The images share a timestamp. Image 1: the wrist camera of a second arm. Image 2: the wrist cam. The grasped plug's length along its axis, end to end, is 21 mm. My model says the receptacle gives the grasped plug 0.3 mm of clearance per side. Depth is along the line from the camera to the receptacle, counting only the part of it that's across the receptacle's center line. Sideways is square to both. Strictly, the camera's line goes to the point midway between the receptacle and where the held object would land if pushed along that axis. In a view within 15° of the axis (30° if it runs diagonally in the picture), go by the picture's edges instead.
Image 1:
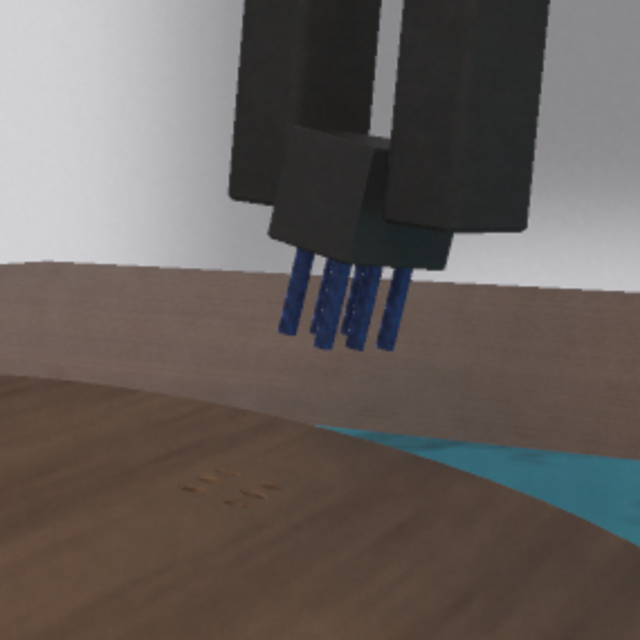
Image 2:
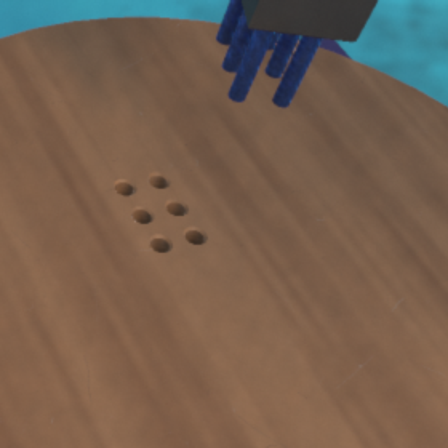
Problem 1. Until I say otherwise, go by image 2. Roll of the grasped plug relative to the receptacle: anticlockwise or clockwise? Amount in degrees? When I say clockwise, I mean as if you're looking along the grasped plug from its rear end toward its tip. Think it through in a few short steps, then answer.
Across its tip, its midline runs from x=224, y=66 to x=279, y=73
Matched to the receptacle, that would run from x=227, y=73 to x=275, y=66
So it's rolled about 22° clockwise
=> 22° clockwise
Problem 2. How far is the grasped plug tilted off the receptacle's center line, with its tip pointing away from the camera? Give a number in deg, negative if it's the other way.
-1
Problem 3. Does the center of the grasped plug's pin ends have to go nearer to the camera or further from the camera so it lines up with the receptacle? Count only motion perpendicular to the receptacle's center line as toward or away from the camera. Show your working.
Image 2: tip at x=251, y=70, receptacle at x=159, y=211
Image 1: tip at x=336, y=341, receptacle at x=232, y=486
Let g be the gap along the axis, d the offset away from image 2's camera, and s the offset to the right in image 2
s ≈ 3.9 mm
In image 2 it looks 17.6 mm out along the axis: 0.75 g + 0.66 d - 0.02 s = 17.6
In image 1 it looks 7.4 mm across the axis (right is positive): 0.88 d + 0.47 s = 7.4
Solving: g = 18.0 mm, d = 6.3 mm
=> nearer
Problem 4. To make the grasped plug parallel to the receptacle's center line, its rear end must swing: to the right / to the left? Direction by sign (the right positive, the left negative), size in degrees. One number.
-1
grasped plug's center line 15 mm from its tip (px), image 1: x=368, y=203
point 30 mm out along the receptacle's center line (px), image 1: x=291, y=214
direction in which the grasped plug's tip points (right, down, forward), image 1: [-0.22, 0.97, 0.14]
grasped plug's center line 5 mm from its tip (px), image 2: x=269, y=29
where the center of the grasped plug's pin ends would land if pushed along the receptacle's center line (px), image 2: x=200, y=190
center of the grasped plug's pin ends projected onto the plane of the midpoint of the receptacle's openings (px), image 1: x=300, y=503
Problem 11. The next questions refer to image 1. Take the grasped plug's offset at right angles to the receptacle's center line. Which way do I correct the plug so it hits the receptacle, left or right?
left
